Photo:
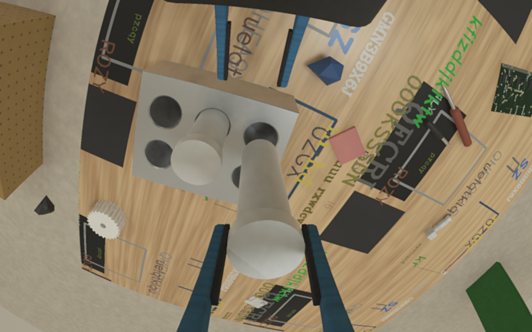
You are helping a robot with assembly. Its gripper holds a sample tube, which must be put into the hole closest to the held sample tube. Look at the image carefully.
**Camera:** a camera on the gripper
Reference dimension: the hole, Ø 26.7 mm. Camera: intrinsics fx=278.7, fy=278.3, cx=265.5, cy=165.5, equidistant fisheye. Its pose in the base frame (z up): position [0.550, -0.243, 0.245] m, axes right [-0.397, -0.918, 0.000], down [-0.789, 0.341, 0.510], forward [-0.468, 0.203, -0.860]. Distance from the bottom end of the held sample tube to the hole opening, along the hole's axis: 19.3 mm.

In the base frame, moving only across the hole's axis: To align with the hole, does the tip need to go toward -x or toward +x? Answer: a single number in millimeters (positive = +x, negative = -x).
3.8

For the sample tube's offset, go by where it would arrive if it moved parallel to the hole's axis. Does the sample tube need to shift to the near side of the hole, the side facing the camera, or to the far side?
near

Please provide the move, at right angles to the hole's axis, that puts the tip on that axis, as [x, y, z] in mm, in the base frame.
[3.8, -1.9, 0.0]

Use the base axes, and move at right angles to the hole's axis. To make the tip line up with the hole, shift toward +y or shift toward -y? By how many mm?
1.9 mm -y

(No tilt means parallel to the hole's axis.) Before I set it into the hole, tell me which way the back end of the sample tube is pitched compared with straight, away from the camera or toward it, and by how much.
Toward the camera by 8°

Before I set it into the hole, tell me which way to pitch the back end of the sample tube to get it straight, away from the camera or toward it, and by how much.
Away from the camera by 8°

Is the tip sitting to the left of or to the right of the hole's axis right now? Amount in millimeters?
0.1 mm left

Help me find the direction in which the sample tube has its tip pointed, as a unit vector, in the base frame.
[-0.11, 0.09, -0.99]

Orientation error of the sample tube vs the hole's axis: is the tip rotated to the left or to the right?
left

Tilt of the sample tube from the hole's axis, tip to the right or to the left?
left
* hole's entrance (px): (260, 138)
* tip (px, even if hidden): (260, 155)
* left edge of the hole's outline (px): (243, 138)
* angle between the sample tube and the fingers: 2°
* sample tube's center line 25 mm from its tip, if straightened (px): (259, 174)
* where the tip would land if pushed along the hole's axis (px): (260, 143)
